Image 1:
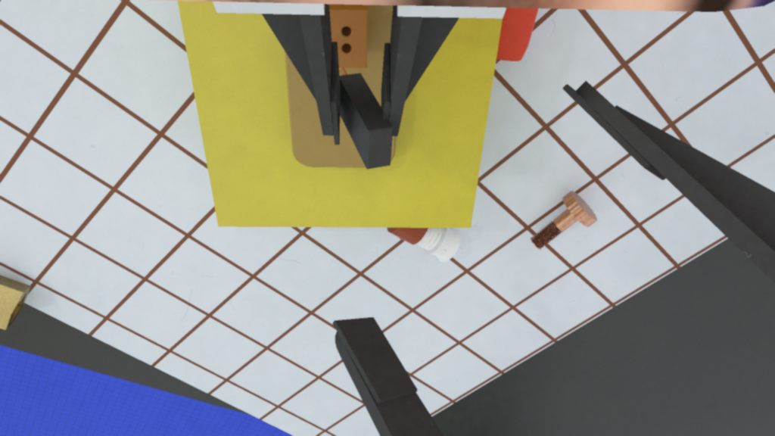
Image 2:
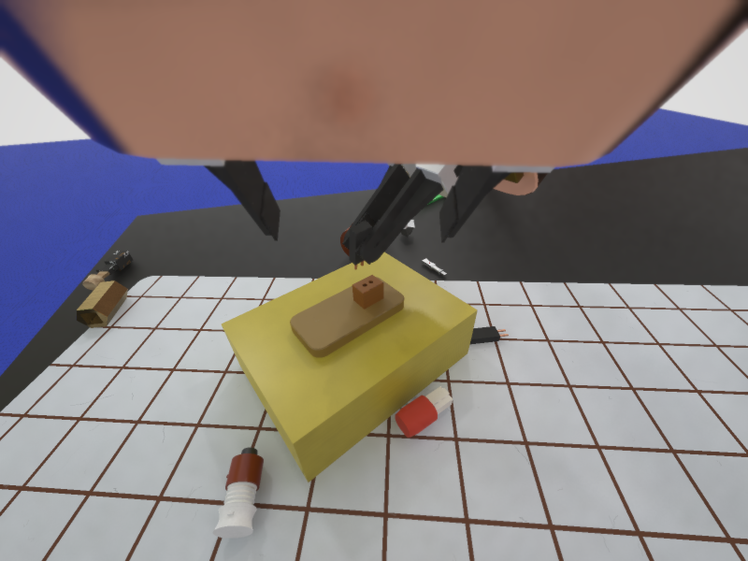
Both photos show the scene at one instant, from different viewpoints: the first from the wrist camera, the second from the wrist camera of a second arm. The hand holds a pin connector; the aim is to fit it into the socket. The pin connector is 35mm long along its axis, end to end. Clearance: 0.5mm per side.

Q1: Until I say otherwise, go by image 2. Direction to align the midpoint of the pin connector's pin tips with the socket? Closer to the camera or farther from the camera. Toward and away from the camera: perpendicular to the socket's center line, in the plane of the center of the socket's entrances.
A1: farther
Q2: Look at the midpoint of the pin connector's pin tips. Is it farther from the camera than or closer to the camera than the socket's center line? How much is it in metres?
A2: 0.0022 m closer
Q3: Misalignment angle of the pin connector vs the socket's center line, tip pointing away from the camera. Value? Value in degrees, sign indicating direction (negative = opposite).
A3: +17
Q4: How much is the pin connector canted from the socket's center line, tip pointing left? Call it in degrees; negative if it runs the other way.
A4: +5
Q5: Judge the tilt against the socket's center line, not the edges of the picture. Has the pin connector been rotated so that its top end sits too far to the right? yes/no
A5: yes
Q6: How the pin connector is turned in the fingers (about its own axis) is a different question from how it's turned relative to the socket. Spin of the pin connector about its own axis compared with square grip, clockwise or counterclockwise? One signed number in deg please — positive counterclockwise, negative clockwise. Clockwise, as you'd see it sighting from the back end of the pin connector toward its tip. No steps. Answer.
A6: -1
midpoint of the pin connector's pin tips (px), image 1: [341, 78]
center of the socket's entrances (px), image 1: [346, 40]
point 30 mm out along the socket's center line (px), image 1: [343, 80]
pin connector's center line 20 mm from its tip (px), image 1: [361, 116]
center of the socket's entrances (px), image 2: [367, 283]
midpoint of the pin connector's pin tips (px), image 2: [358, 266]
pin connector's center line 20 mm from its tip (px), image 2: [360, 245]
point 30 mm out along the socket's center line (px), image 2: [365, 244]
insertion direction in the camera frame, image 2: [0.03, 0.79, 0.61]
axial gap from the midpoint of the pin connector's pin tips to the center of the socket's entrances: 0.0156 m
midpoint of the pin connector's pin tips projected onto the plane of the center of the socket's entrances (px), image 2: [360, 285]
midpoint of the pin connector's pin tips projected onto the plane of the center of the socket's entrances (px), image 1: [342, 57]
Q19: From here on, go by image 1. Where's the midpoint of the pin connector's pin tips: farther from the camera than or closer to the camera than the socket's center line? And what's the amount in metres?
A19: 0.0054 m farther
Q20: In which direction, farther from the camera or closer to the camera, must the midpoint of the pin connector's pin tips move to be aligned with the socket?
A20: closer
